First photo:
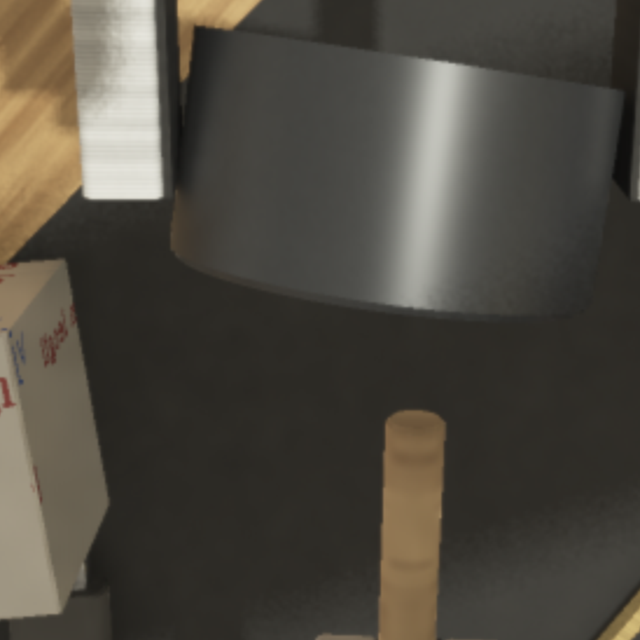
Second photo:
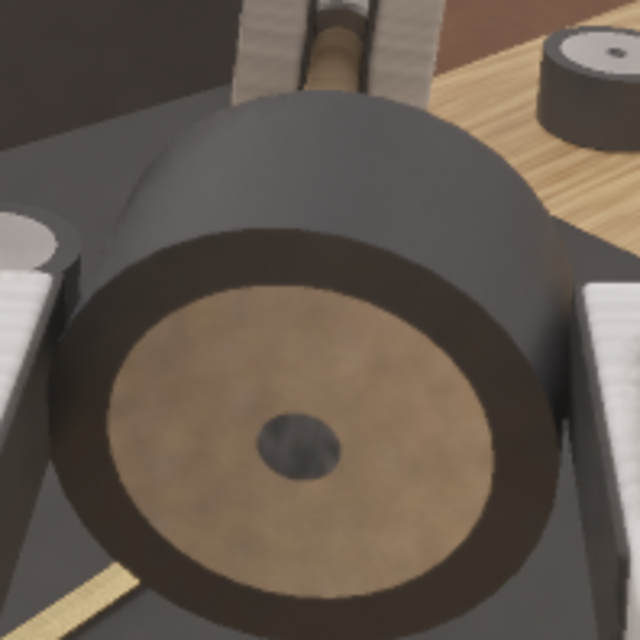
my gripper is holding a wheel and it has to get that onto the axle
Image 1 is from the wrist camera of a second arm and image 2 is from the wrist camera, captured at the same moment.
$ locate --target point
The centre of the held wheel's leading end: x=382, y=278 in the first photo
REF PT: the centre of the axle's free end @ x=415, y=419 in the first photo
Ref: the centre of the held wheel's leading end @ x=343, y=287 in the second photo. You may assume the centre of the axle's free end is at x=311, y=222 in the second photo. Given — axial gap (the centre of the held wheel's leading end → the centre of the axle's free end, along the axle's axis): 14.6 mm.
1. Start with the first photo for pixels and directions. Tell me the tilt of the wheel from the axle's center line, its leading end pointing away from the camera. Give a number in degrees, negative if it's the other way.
-8

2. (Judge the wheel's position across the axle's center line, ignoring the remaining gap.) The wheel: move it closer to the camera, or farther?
Farther

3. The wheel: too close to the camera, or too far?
Too close

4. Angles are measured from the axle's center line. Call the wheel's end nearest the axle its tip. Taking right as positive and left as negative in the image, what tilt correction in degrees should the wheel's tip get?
6°

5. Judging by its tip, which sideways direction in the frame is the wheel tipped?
Left

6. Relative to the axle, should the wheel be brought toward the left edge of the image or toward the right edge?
It should be brought toward the right edge.

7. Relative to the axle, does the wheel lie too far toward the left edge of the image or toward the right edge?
It lies too far toward the left edge.

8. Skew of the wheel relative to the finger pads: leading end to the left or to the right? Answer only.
Left
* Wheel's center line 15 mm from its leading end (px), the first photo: x=404, y=119
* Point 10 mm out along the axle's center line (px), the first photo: x=419, y=322
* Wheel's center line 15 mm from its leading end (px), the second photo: x=311, y=400
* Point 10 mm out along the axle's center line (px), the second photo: x=303, y=274
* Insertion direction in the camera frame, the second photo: [-0.01, -0.28, 0.96]
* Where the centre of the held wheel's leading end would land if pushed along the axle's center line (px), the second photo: x=352, y=209
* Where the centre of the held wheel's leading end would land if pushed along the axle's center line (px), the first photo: x=378, y=424

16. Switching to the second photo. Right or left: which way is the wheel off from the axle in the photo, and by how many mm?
Right, 3.6 mm
